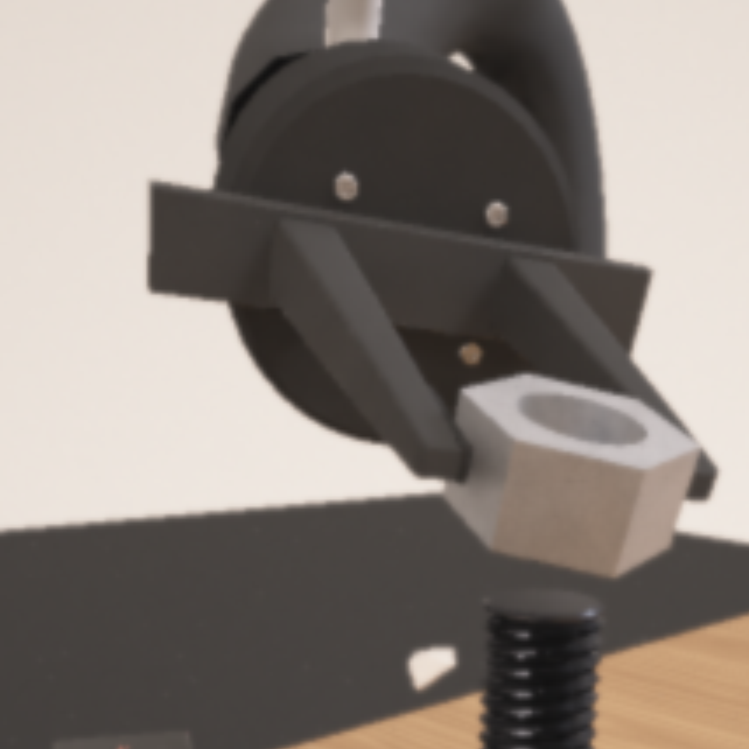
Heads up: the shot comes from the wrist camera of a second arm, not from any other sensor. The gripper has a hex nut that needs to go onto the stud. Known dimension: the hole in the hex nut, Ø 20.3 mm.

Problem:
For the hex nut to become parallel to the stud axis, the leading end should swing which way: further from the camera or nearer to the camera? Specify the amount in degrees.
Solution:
14° nearer

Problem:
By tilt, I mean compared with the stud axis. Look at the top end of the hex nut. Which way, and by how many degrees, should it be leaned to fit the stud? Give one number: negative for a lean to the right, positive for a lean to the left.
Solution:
+10°

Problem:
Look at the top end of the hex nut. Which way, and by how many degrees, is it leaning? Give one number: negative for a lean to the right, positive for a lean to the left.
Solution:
-10°

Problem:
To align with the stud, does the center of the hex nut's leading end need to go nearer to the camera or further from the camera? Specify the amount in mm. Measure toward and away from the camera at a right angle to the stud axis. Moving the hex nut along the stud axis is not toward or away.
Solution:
Can't tell exactly from this view: somewhere between 12 mm nearer and 0 mm. I'd look again from closer, or from another side.

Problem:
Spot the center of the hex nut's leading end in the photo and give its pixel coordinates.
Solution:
(556, 523)

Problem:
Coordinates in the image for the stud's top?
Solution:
(544, 600)

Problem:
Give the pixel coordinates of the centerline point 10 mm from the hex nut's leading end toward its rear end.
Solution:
(571, 462)

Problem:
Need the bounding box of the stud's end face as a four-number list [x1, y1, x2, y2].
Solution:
[488, 588, 600, 614]

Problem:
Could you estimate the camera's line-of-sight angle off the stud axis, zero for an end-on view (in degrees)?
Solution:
78

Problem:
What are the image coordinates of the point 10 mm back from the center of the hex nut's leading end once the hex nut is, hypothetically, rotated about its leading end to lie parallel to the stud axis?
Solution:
(559, 457)

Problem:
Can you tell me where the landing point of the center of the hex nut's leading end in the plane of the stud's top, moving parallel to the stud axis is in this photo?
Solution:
(552, 597)
